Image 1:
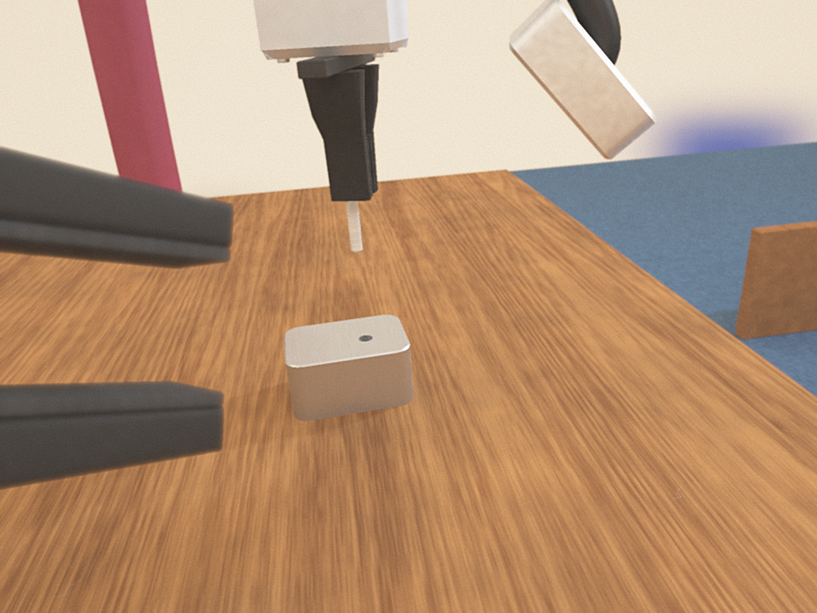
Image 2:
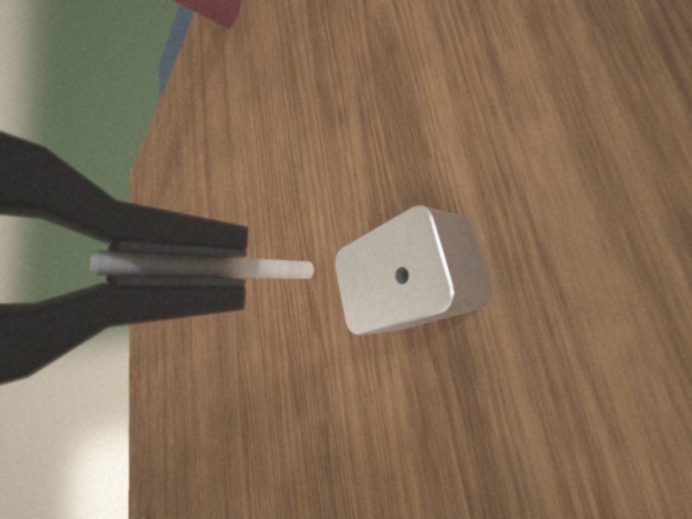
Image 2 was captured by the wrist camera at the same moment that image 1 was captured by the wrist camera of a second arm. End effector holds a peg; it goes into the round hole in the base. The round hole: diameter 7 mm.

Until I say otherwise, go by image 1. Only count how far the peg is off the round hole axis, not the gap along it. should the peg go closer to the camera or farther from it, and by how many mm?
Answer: closer to the camera, 0.8 mm
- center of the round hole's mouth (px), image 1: (365, 338)
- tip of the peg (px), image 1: (357, 251)
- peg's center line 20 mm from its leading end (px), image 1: (352, 208)
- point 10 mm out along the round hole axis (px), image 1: (363, 319)
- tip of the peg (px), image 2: (311, 270)
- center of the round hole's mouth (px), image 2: (401, 275)
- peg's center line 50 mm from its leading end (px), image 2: (120, 263)
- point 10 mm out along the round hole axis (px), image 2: (385, 275)
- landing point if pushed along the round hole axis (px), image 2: (402, 273)
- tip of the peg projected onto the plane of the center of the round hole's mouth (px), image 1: (366, 337)
